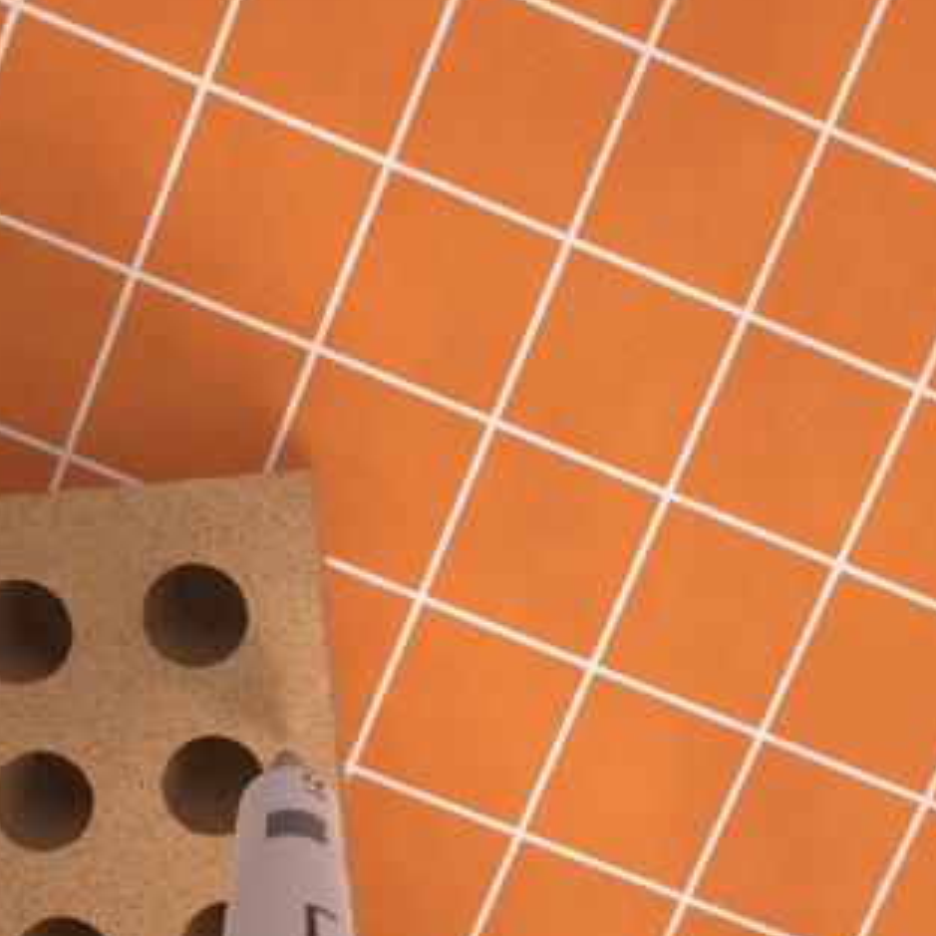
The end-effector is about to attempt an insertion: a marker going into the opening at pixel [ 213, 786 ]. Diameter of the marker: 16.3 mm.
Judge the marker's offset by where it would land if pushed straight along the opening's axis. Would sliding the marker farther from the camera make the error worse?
No

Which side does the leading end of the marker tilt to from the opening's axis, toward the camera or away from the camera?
Toward

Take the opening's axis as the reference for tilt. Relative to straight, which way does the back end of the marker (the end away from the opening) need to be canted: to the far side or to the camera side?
Camera side

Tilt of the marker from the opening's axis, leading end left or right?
Left
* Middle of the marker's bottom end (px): (287, 748)
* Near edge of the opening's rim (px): (230, 738)
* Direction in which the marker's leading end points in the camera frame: [-0.08, -0.17, 0.98]
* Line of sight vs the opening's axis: 20 degrees
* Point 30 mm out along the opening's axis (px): (188, 845)
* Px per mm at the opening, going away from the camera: 5.0
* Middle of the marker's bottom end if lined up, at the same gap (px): (211, 790)
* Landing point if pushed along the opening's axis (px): (288, 744)
